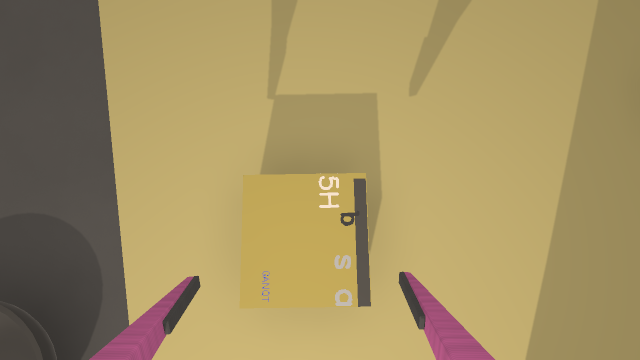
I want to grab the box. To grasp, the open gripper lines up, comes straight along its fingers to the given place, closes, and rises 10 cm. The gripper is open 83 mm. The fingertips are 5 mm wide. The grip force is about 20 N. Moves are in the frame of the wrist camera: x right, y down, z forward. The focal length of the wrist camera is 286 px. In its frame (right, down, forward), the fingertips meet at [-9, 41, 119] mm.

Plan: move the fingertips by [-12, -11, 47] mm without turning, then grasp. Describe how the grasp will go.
A finger hits the box on the way in.

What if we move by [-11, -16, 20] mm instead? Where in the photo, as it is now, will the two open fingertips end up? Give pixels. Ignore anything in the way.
[195, 233] and [365, 230]

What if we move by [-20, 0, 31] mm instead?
[186, 260] and [344, 256]

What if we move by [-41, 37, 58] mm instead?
[174, 307] and [307, 304]

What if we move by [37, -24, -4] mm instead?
[287, 225] and [493, 221]

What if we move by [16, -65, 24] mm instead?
[252, 133] and [418, 129]

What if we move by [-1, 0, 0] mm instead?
[197, 280] and [396, 276]

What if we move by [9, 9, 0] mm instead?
[221, 302] and [420, 298]
